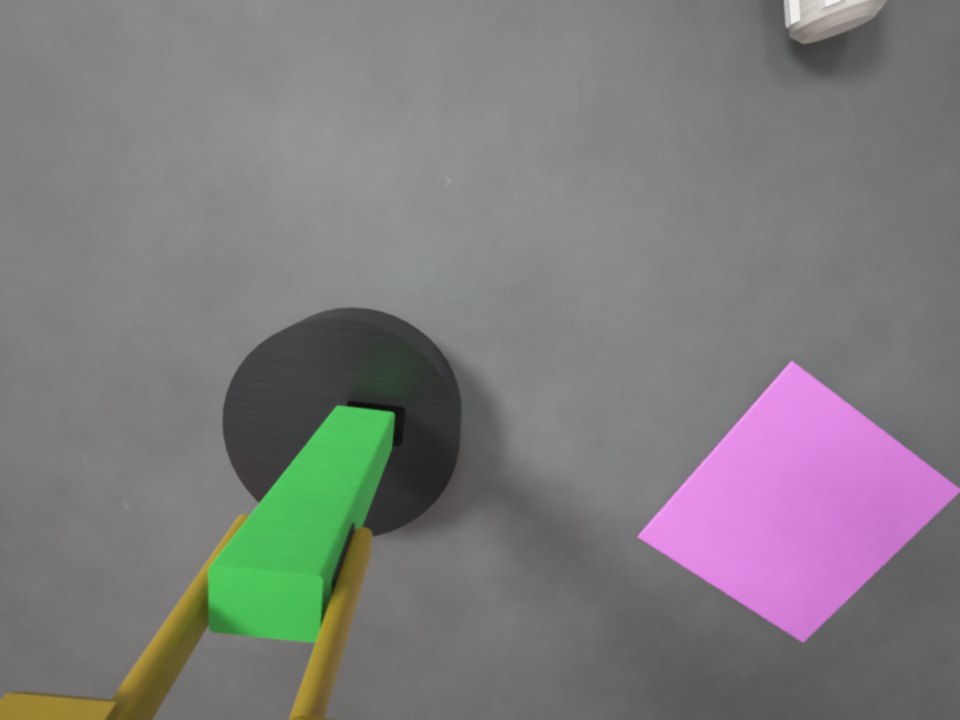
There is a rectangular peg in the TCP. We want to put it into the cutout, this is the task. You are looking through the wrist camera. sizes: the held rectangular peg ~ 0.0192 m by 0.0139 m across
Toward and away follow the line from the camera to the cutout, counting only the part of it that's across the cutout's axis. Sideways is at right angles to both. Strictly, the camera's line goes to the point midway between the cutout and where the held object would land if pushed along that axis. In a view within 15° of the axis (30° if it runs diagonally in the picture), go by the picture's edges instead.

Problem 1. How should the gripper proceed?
Move the rectangular peg 2.4 mm right. Then guide it straight in.
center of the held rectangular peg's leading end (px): (363, 428)
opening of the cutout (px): (374, 423)
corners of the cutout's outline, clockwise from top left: (346, 400), (405, 407), (401, 446), (344, 440)
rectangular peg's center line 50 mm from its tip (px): (317, 511)
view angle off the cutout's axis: 24 degrees
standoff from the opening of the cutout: 8.2 mm
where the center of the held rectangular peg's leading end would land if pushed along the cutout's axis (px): (369, 419)
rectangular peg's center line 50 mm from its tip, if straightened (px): (317, 511)
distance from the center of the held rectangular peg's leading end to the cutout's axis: 2.4 mm
